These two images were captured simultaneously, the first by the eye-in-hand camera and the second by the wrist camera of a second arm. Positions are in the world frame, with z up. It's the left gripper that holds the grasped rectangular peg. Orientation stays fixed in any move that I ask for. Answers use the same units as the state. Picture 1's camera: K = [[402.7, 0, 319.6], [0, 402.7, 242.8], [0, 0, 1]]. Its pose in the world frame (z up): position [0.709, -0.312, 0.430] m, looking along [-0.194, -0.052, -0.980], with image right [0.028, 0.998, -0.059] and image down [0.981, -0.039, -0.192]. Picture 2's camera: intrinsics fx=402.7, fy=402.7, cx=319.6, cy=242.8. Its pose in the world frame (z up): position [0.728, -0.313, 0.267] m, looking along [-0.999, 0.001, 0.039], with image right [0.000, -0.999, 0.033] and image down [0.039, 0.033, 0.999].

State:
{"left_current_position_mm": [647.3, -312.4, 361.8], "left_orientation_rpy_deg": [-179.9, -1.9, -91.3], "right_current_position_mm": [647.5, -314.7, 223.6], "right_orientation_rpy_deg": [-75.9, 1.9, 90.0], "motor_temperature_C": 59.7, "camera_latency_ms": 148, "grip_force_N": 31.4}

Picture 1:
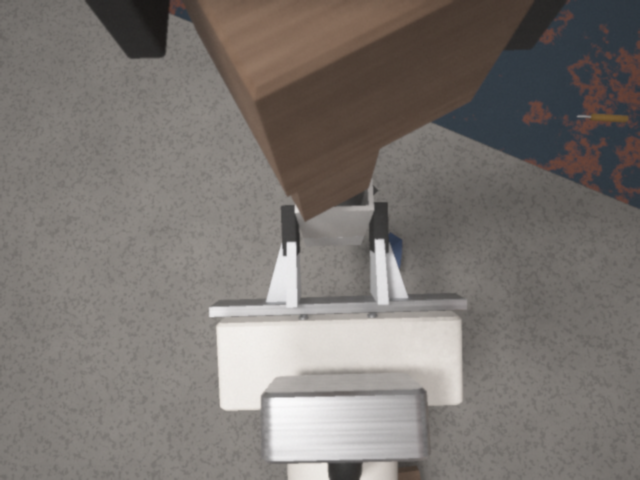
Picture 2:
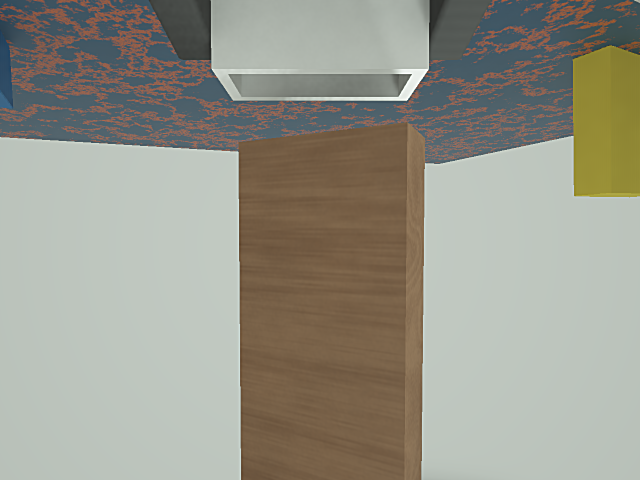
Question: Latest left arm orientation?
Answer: [-179.9, -1.9, -91.3]
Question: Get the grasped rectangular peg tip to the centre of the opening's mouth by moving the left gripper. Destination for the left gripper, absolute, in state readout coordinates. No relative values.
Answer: [643.9, -311.0, 350.3]
